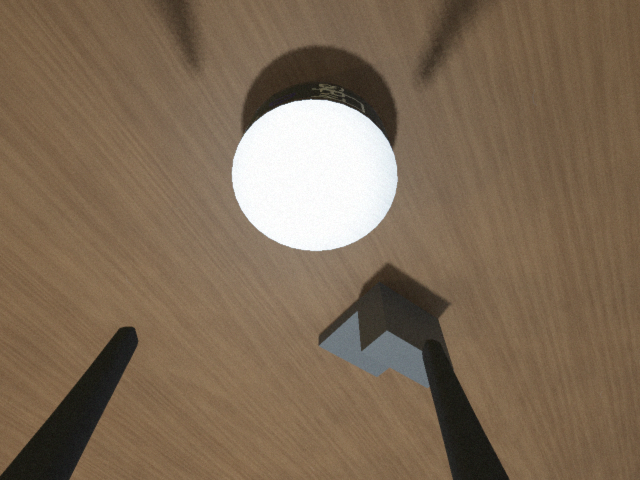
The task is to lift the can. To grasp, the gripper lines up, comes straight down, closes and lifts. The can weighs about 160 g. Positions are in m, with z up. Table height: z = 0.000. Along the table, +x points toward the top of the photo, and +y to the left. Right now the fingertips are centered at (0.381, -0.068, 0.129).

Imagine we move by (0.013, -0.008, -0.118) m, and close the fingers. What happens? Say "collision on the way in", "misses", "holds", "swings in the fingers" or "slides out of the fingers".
holds

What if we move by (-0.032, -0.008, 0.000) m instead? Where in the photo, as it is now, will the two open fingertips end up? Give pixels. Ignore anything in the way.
(177, 392) and (433, 402)

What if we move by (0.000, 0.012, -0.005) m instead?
(107, 324) and (386, 336)

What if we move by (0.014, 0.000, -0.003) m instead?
(129, 299) and (427, 312)

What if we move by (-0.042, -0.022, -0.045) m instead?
(236, 327) and (438, 336)

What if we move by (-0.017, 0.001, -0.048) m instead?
(182, 282) and (396, 292)

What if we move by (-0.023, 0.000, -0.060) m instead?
(193, 278) and (394, 287)

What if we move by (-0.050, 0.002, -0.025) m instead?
(179, 371) and (394, 380)
